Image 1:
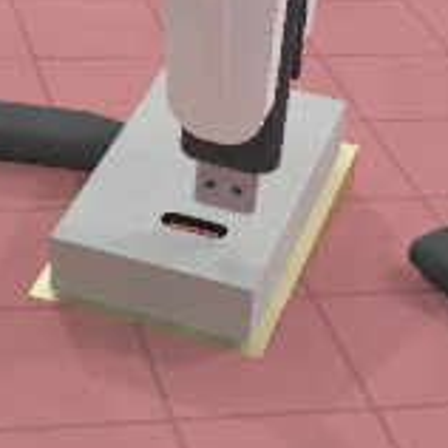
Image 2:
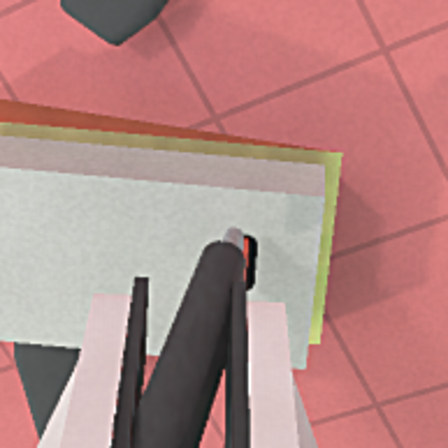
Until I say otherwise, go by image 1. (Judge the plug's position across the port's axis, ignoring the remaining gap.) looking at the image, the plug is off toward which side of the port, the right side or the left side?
the right side
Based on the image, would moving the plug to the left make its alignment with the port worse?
No
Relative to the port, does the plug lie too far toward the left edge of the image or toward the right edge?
It lies too far toward the right edge.
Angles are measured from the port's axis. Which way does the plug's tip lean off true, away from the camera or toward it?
Toward
